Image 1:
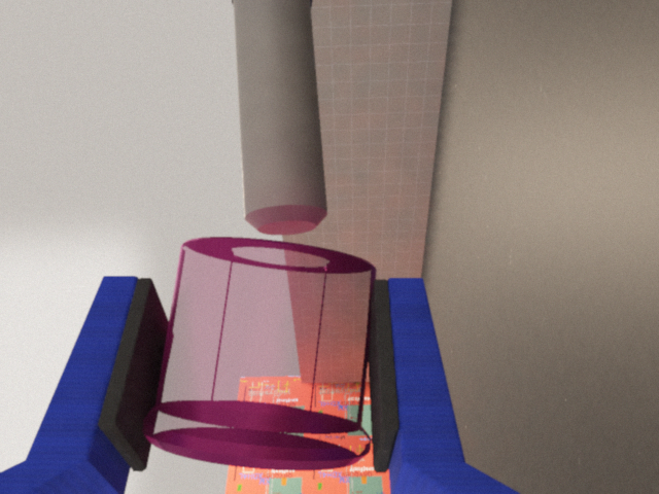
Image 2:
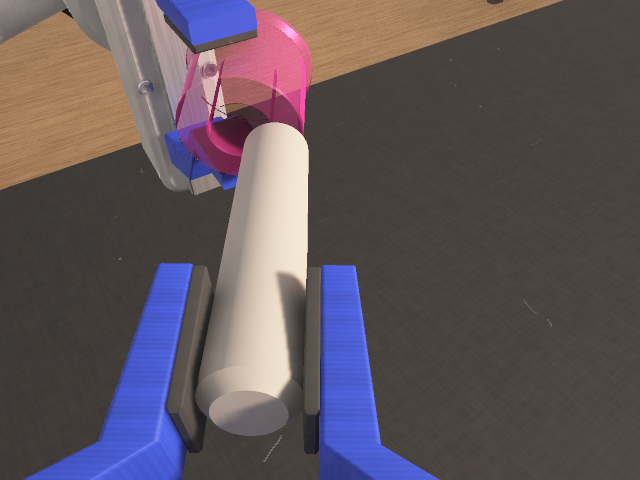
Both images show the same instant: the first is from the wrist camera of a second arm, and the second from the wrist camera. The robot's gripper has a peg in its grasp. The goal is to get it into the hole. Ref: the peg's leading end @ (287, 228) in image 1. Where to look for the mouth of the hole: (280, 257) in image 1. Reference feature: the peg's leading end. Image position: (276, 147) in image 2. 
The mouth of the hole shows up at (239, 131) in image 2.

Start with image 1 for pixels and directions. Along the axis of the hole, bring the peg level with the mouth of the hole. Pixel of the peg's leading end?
(282, 265)
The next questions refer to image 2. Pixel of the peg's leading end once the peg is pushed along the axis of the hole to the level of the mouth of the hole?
(278, 128)
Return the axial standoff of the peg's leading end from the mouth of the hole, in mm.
6.3
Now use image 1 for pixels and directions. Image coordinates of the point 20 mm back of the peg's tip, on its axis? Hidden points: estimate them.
(279, 114)
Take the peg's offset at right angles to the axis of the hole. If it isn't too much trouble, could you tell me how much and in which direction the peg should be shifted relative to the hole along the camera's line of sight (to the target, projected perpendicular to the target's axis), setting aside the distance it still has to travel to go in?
8.6 mm toward the camera
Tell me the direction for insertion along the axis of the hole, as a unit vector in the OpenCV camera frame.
[-0.11, 0.98, -0.18]
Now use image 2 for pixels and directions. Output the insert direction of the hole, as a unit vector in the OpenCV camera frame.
[0.01, -0.77, 0.64]
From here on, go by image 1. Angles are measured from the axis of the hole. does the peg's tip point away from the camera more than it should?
no
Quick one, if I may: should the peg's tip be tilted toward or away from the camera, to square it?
Away
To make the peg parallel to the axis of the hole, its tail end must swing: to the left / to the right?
Right
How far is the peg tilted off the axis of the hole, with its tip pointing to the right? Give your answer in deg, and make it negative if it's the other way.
11
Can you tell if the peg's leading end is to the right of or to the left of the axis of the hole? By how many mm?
0.5 mm right
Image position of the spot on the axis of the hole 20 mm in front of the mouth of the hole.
(296, 129)
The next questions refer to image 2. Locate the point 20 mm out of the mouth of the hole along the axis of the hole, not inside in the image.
(229, 195)
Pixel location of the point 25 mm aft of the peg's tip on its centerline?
(269, 217)
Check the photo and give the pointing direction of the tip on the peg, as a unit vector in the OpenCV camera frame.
[-0.01, -0.63, 0.77]
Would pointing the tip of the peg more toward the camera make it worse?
No
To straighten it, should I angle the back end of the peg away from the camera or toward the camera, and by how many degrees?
Away from the camera, 11 degrees
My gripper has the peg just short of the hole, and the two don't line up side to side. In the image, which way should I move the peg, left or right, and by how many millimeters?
Left, 8.3 mm
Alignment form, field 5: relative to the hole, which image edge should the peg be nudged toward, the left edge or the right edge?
Left edge
